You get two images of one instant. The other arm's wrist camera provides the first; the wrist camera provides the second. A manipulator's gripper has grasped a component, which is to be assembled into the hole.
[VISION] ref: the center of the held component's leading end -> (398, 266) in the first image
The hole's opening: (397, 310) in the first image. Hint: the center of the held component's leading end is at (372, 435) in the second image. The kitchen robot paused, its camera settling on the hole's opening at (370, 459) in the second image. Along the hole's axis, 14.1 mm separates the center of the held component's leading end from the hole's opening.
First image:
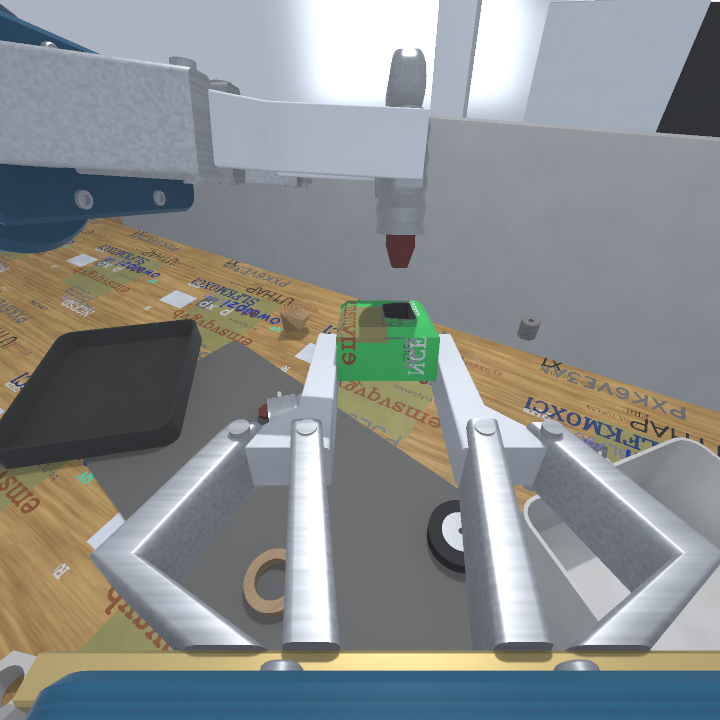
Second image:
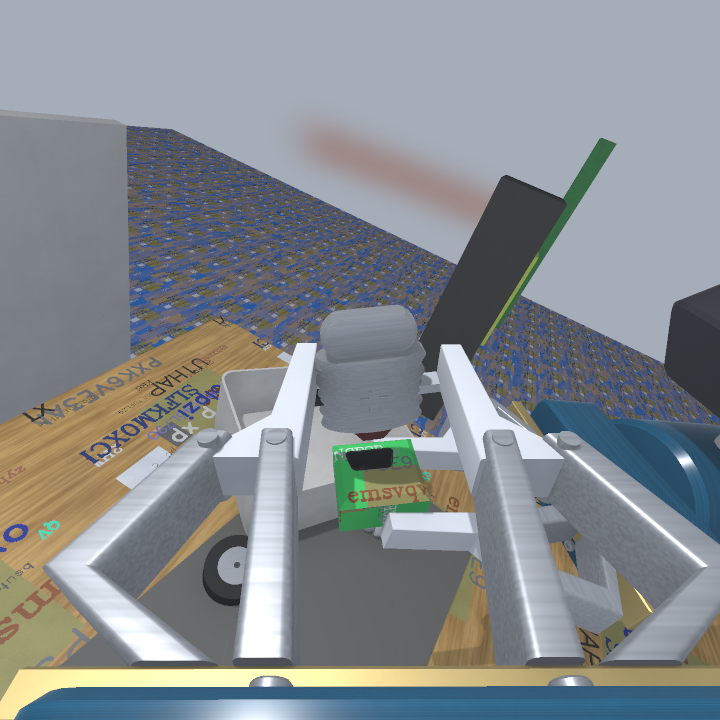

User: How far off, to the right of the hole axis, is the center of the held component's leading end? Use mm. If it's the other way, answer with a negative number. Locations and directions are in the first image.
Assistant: -0.4
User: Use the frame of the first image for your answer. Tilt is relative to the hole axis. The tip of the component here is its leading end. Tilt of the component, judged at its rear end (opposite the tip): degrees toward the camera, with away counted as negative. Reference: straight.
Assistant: -4°
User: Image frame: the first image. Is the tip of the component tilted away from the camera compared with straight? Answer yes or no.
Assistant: no
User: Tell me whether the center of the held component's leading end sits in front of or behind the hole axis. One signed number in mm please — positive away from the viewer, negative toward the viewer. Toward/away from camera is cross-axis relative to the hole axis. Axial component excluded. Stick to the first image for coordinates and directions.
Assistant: -0.1
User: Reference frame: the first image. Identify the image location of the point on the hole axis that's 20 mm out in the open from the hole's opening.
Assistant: (400, 246)
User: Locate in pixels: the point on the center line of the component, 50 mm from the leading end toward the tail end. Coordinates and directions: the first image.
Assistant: (404, 73)
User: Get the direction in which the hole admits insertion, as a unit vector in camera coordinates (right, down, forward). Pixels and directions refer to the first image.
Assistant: [0.00, 0.91, 0.41]
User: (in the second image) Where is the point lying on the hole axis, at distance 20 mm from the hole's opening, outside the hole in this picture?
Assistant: (372, 423)
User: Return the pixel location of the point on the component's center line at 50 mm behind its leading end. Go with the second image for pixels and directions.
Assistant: (368, 318)
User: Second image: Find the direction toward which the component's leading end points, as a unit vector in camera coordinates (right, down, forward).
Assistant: [0.04, 0.79, 0.61]
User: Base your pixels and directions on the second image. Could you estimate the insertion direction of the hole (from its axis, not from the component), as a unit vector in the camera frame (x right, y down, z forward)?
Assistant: [-0.02, 0.80, 0.60]
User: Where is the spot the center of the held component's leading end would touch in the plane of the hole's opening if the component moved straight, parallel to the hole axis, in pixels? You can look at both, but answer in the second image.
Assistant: (370, 459)
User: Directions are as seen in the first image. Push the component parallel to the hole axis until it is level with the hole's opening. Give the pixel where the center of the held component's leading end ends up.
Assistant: (396, 310)
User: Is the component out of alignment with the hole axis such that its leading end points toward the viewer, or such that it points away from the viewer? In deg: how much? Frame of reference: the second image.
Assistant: Away, 1°
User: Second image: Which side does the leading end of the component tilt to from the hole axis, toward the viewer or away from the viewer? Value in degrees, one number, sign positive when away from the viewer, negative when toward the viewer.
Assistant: 1
